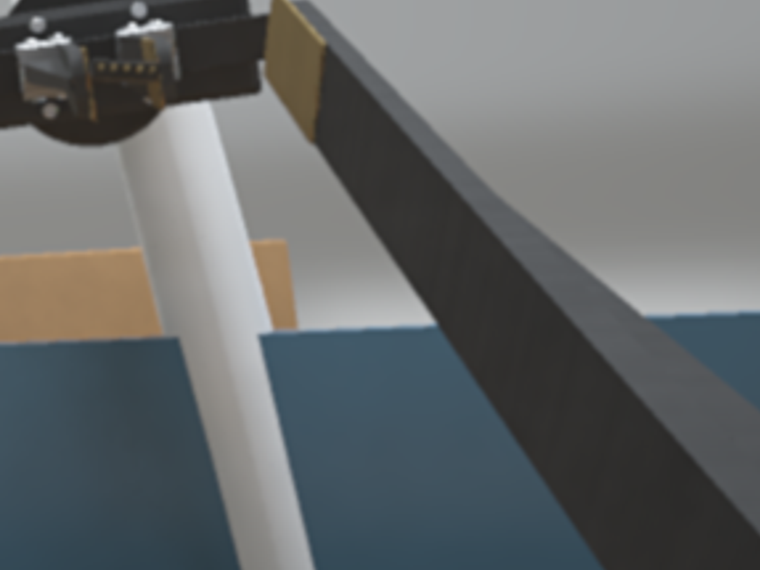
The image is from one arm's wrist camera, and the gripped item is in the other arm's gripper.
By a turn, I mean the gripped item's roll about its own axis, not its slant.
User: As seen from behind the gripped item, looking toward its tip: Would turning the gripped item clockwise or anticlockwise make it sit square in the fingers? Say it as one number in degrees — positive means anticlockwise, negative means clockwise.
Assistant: -11
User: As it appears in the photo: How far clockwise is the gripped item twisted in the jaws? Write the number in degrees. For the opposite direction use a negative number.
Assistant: 11
